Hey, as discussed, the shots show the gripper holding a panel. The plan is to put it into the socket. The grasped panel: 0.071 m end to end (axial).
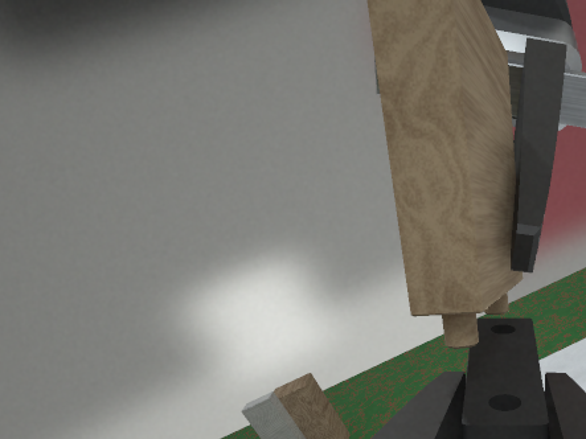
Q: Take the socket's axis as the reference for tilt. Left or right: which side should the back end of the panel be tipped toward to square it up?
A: Right
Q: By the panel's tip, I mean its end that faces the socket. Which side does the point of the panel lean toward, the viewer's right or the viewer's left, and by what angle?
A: The viewer's right, 5°
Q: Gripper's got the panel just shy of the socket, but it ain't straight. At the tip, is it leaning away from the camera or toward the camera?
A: Toward
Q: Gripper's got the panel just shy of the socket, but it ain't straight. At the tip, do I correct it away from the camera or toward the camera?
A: Away
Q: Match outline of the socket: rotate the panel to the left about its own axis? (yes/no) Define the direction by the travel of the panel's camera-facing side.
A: No
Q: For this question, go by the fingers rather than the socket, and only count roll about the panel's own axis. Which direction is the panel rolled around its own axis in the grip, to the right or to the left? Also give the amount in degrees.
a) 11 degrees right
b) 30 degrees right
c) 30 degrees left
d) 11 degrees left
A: d
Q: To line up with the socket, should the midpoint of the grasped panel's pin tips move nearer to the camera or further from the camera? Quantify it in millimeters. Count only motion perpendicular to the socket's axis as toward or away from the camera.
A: Nearer, 2 mm
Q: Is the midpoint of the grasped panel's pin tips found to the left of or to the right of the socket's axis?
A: Left
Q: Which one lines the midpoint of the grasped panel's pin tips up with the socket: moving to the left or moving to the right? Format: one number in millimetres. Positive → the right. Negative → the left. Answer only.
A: 6
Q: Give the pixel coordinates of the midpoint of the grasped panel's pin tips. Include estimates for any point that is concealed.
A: (482, 326)
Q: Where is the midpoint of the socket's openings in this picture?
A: (503, 360)
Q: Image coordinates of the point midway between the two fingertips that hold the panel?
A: (473, 246)
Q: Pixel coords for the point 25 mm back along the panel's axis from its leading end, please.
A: (472, 227)
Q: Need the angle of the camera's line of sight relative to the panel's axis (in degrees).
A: 80 degrees
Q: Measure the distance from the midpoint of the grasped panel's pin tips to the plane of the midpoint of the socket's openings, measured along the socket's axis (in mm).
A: 9 mm
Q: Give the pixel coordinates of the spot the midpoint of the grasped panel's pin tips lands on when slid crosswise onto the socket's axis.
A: (504, 330)
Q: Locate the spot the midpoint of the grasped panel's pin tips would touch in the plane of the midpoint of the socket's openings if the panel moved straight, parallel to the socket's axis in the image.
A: (482, 356)
